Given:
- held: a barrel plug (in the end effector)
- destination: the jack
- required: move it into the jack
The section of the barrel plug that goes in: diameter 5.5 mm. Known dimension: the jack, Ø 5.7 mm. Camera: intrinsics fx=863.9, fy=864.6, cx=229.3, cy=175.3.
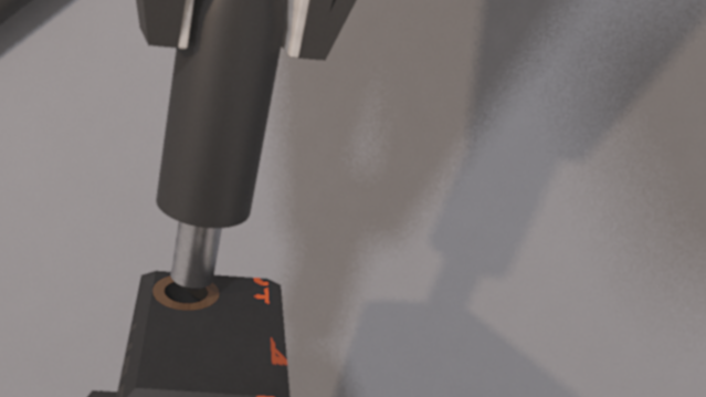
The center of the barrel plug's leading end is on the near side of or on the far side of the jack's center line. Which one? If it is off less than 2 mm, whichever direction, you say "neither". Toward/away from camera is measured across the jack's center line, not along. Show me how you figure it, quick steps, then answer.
Tip at [191, 282], jack at [186, 291]
Gap along the axis ≈ 2.2 mm
Pushed straight in, it lands at [190, 296]
Its miss has a component of 4.8 px to the near side
Scale that way ≈ 4.15 px/mm
Offset = 4.8 / 4.15 = 1.2 mm
So: neither

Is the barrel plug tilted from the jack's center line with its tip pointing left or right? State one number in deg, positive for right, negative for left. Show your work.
Tip at [191, 282]
30 mm back along its center line: [227, 56]
If it were straight, that would be at [206, 53]
The difference has a component of 20.9 px right
At about 8.83 px/mm, that's 20.9 / 8.83 = 2.4 mm
Its rear end leans asin(2.4 / 30) = 5° that way, so its tip points left
So: -5
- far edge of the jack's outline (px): [186, 280]
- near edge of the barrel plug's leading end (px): [190, 290]
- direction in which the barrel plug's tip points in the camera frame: [-0.15, 0.90, 0.41]
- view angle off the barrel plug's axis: 59°
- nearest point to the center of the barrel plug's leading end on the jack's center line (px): [187, 277]
